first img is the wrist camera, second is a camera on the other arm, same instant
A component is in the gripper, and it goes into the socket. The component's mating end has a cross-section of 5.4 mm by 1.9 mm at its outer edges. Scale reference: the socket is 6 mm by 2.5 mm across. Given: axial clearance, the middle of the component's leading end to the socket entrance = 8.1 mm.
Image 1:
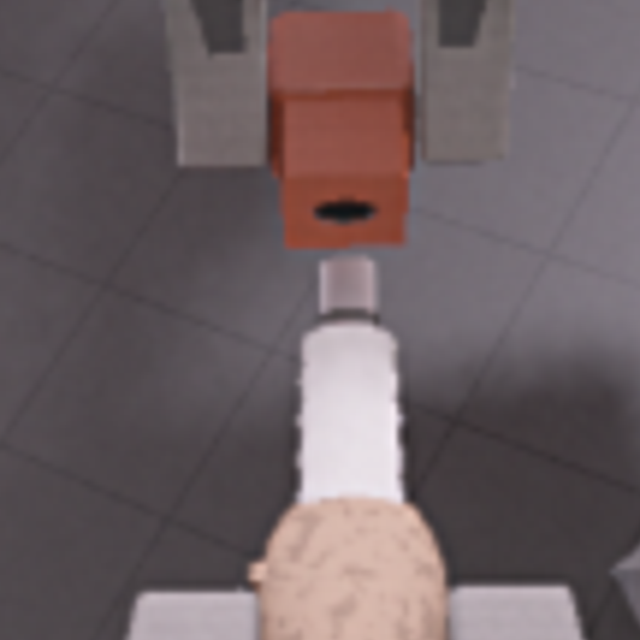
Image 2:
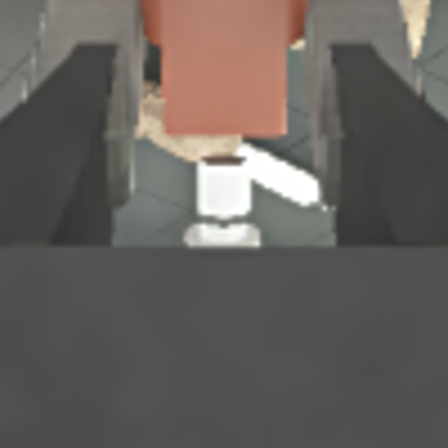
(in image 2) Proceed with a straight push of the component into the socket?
Yes. It's lined up and straight, so push it straight in.

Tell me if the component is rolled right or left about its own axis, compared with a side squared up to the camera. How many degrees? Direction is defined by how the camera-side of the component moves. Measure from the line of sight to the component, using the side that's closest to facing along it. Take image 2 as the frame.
Unclear from this view: probably between 11.0° left and 18.0° right. A closer look or another angle would help.
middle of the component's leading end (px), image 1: [346, 265]
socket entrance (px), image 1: [345, 211]
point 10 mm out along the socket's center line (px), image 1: [347, 278]
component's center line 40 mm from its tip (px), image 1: [352, 586]
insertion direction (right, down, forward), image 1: [-0.01, -0.75, 0.66]
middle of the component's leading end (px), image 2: [223, 160]
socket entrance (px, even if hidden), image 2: [223, 105]
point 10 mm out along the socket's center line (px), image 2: [223, 172]
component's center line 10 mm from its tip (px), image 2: [222, 224]
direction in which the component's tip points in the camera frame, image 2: [0.01, -0.82, -0.57]
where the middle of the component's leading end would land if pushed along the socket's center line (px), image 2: [223, 105]
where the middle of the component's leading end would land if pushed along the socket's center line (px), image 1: [345, 212]

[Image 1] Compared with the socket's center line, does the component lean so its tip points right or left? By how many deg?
right, 0.6°
